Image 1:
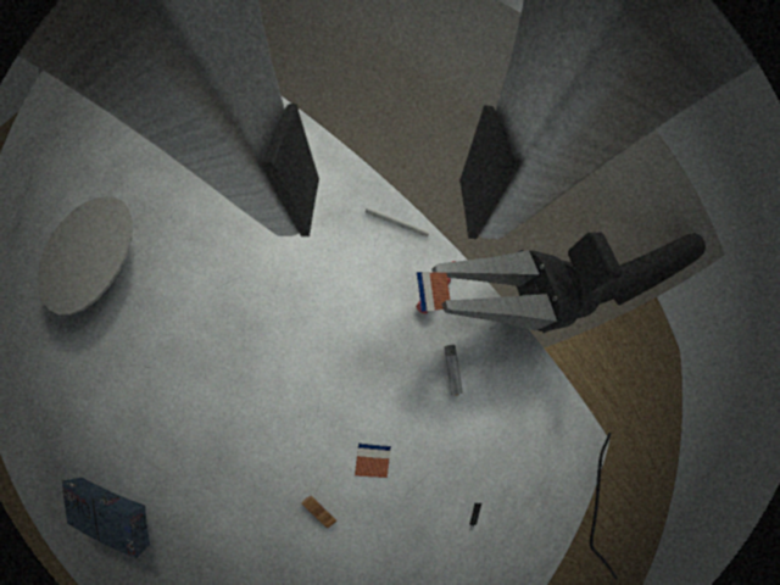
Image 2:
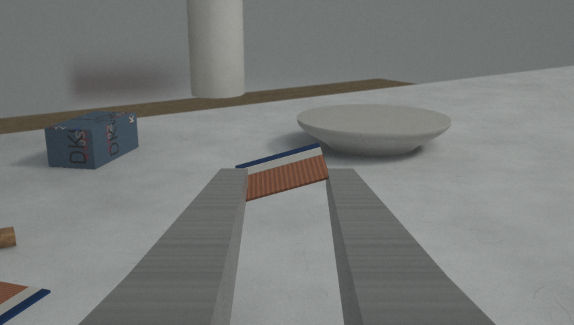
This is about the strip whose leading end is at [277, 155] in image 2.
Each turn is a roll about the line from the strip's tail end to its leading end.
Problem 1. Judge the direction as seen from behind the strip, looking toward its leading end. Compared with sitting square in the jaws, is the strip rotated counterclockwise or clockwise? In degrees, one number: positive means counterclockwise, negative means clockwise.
15

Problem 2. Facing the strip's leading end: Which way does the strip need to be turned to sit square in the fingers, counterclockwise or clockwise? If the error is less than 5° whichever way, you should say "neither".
counterclockwise

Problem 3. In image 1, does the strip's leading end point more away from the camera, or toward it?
toward

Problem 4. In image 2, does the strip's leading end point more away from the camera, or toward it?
away

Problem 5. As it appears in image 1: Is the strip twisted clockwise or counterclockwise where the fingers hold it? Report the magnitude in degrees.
15° clockwise
